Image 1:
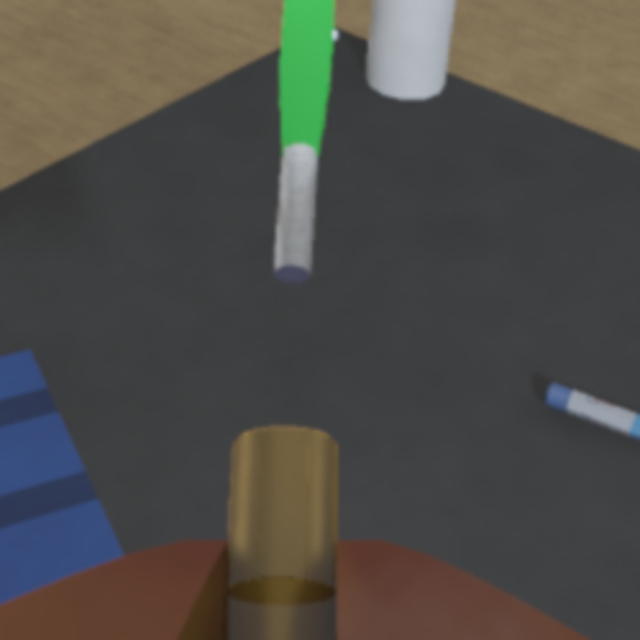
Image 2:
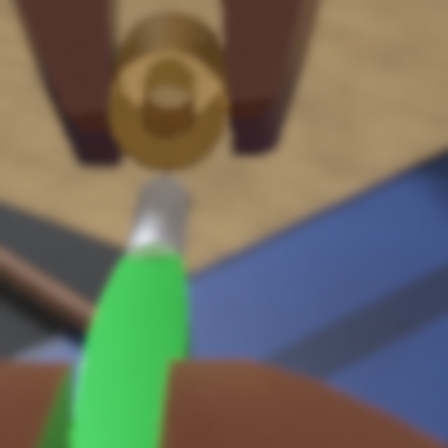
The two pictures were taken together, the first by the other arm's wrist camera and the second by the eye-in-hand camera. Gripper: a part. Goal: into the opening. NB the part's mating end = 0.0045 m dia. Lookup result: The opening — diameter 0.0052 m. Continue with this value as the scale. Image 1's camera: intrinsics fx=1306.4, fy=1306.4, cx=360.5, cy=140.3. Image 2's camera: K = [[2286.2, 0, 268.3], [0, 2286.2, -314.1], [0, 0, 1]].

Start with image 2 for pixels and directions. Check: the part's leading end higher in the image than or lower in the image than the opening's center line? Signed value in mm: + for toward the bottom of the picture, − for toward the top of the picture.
+3.0

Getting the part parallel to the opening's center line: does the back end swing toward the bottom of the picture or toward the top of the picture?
up

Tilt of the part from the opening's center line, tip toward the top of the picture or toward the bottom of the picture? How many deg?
4° up

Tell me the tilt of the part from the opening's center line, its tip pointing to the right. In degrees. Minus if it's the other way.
+1
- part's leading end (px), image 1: (292,274)
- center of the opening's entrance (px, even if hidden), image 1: (285,443)
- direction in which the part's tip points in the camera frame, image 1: [-0.03, 0.81, -0.59]
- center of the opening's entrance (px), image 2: (167,112)
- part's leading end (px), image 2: (163,200)
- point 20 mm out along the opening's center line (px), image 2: (162,159)
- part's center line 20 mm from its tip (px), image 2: (151,279)
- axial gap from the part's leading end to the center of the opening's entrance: 22.2 mm
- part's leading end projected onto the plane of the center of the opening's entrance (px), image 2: (168,144)
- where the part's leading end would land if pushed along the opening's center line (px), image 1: (287,453)
